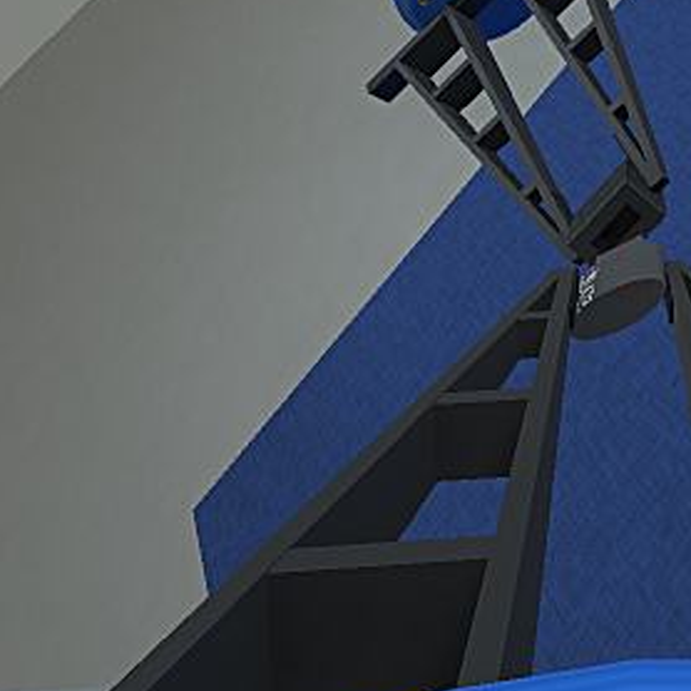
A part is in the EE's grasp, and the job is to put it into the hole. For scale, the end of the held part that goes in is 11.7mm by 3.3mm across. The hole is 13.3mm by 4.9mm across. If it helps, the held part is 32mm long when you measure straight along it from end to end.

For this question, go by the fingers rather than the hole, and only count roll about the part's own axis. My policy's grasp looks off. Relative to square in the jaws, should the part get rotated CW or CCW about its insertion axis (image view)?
CW
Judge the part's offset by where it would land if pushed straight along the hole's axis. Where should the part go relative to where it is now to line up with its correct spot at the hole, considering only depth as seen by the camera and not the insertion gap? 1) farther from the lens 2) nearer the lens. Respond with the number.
2
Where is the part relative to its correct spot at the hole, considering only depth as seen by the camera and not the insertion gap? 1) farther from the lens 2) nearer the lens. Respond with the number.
1
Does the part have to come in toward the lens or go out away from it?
in
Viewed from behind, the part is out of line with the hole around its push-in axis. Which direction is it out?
Clockwise
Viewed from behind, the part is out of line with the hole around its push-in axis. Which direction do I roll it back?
Counterclockwise
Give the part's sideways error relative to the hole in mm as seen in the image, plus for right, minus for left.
+1.9 mm
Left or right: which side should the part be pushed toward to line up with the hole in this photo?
left
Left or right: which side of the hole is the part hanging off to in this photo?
right
